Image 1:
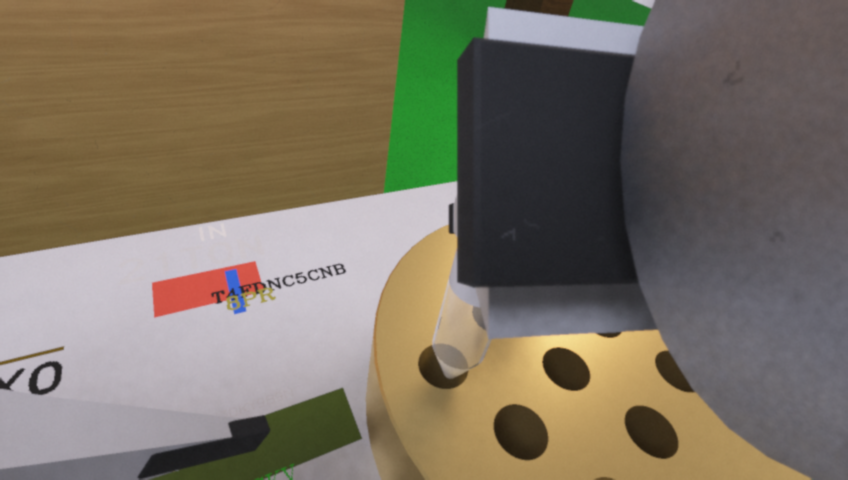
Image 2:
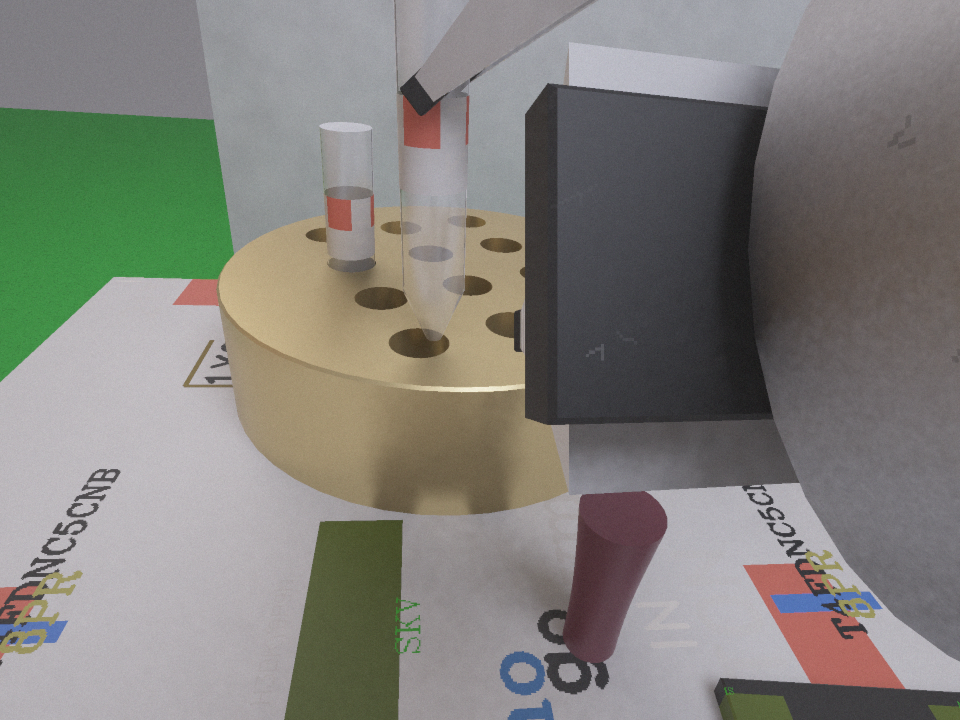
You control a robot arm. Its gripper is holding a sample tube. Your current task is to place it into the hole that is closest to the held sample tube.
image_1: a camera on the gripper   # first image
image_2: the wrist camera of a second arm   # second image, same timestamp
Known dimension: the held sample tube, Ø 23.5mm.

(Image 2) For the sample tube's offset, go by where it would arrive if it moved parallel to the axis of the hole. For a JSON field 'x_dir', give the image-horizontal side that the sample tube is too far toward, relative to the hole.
right
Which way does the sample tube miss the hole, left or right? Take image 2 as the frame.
right
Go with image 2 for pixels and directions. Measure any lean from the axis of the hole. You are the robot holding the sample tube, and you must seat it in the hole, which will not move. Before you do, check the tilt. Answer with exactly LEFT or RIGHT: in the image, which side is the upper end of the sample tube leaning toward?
LEFT
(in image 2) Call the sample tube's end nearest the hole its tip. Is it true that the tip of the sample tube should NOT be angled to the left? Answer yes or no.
no
